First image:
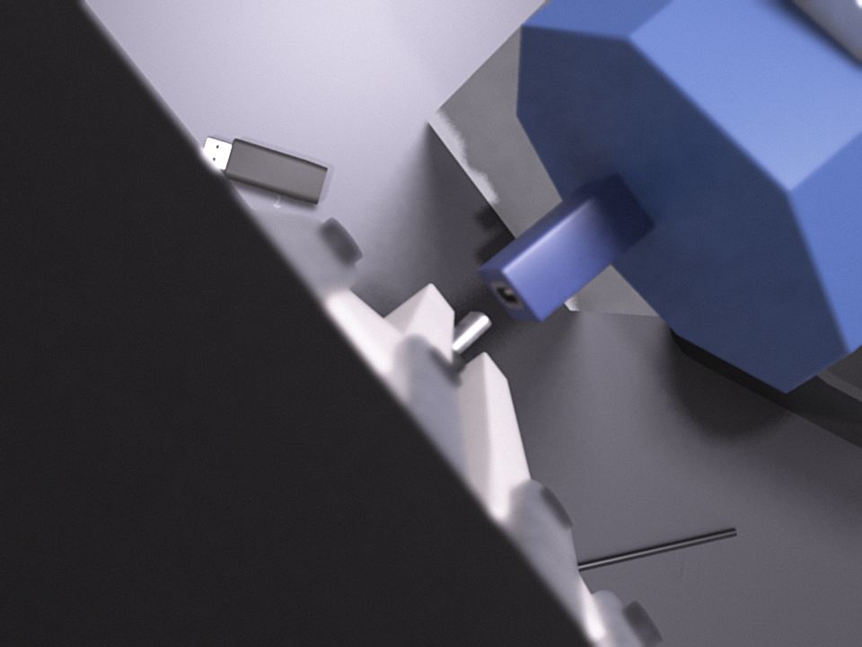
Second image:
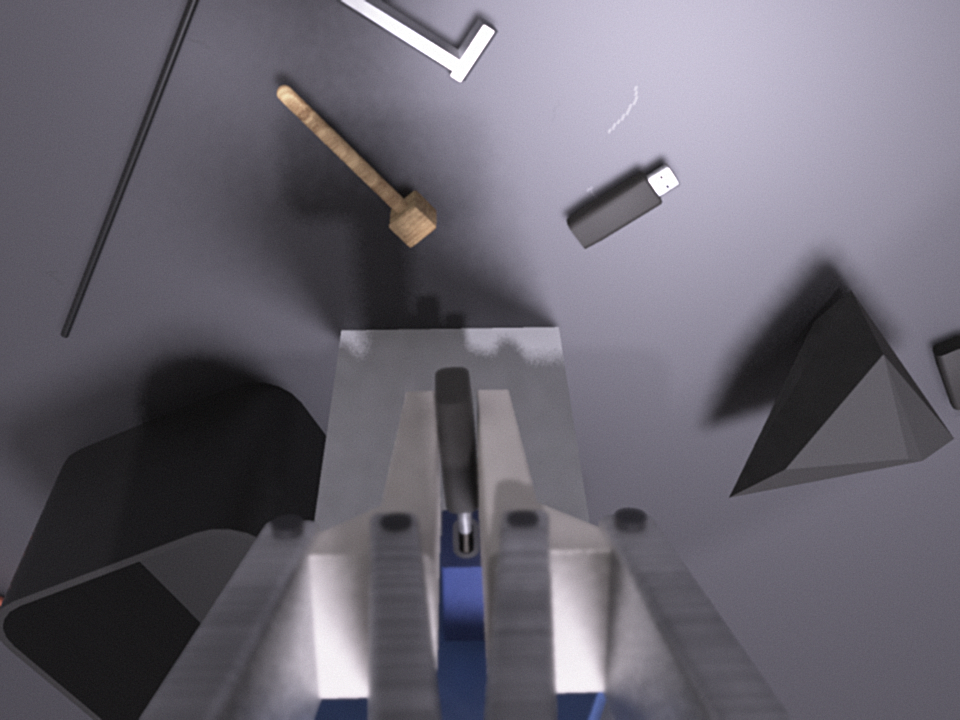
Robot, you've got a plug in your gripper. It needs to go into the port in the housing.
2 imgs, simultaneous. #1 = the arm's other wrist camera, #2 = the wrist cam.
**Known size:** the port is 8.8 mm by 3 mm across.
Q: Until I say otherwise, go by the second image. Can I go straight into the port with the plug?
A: Not yet. Tilt the plug's back end 3° right, pivoting on its tip. Then guide it straight in.
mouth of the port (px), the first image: [507, 295]
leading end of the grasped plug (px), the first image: [481, 317]
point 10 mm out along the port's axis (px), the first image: [456, 336]
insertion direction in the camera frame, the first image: [0.77, -0.63, 0.12]
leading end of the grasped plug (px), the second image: [465, 519]
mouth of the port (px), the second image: [466, 537]
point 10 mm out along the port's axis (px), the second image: [465, 501]
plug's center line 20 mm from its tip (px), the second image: [457, 443]
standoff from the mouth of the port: 5.1 mm
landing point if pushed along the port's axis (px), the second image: [465, 537]
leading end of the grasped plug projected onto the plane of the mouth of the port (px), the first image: [507, 296]
